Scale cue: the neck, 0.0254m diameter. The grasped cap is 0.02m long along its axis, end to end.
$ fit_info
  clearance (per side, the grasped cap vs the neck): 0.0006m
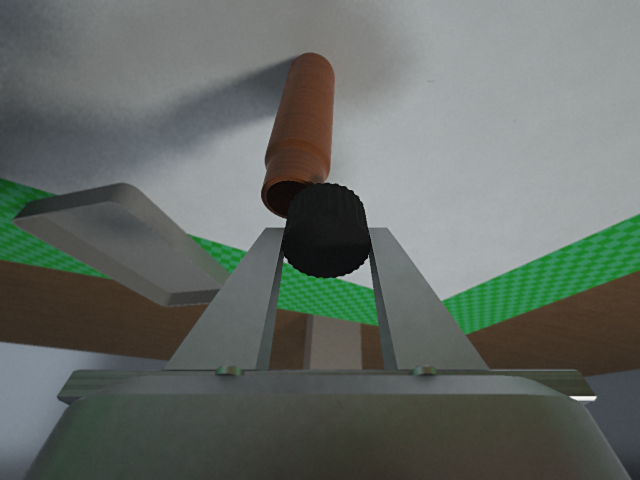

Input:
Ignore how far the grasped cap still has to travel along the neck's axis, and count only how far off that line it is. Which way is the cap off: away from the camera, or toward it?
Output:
away
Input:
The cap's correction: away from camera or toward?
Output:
Toward the camera.
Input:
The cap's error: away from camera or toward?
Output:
Away from the camera.
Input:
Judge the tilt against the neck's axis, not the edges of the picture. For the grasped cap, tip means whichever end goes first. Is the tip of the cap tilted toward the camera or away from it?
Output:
away
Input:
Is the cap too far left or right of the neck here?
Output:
right
